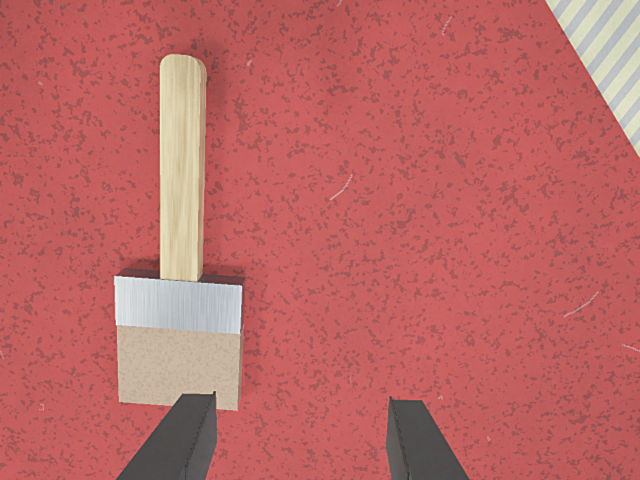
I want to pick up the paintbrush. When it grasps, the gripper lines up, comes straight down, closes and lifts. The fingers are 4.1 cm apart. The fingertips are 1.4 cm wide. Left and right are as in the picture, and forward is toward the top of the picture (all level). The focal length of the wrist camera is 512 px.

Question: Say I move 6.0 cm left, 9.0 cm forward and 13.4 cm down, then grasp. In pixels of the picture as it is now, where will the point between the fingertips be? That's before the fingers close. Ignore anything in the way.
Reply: [177, 63]

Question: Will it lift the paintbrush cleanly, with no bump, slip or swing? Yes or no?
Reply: Yes

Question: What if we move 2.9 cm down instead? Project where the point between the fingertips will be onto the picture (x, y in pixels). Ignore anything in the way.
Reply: [306, 360]

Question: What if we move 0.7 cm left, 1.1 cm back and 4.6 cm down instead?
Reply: [287, 364]

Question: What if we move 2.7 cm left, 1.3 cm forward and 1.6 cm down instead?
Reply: [203, 338]

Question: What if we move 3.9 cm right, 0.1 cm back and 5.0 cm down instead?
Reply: [425, 332]

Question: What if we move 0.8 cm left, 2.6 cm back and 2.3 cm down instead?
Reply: [280, 448]
